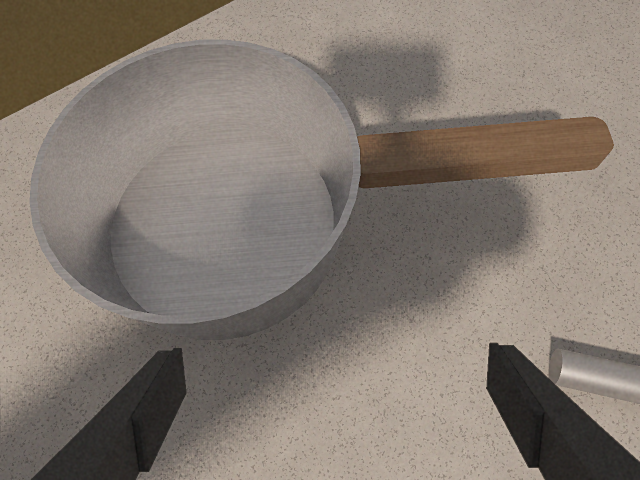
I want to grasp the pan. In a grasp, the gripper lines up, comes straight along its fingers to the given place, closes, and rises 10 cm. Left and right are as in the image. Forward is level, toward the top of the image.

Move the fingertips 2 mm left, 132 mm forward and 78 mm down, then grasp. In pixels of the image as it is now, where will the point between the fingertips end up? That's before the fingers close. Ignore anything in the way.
[329, 116]

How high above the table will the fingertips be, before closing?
74 mm

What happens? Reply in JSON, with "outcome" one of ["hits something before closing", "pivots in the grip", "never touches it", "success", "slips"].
{"outcome": "never touches it"}

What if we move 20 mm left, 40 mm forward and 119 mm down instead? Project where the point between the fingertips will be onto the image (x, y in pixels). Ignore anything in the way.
[291, 328]

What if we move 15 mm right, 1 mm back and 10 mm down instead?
[394, 378]

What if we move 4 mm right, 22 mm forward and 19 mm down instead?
[348, 301]
